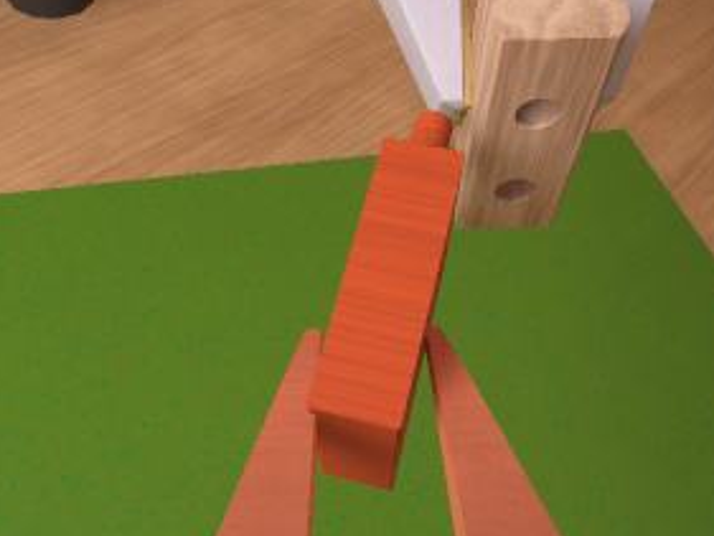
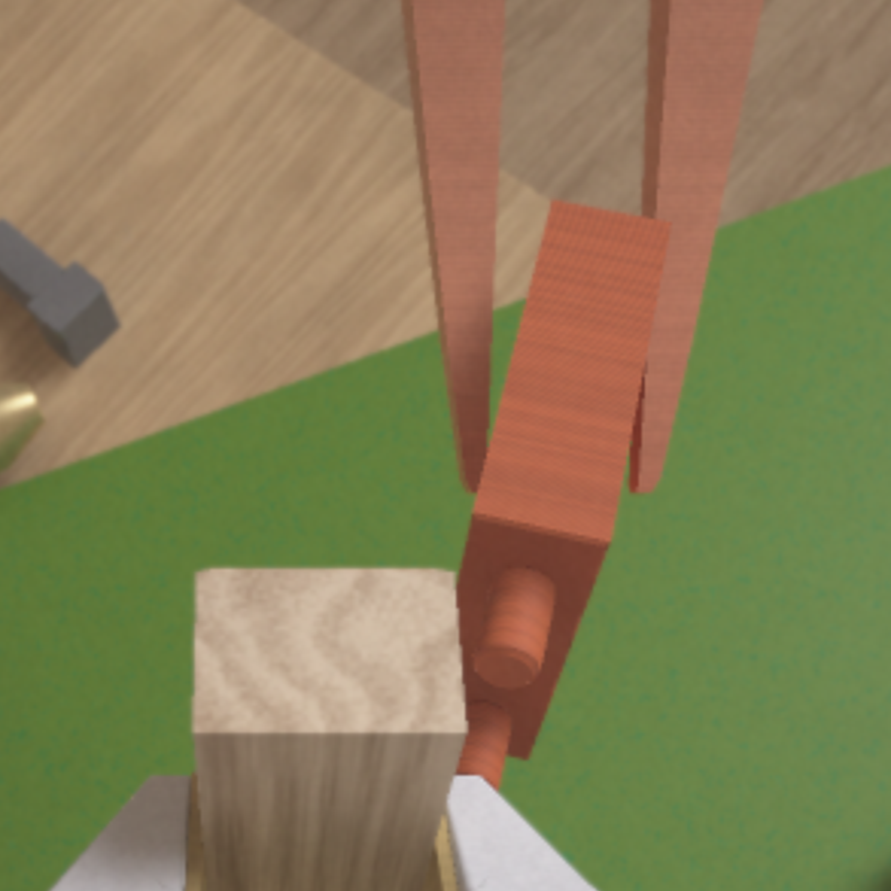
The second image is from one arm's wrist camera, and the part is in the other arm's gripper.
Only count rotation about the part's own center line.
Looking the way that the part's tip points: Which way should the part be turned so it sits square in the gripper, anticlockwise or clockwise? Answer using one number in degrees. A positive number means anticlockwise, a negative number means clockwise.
0
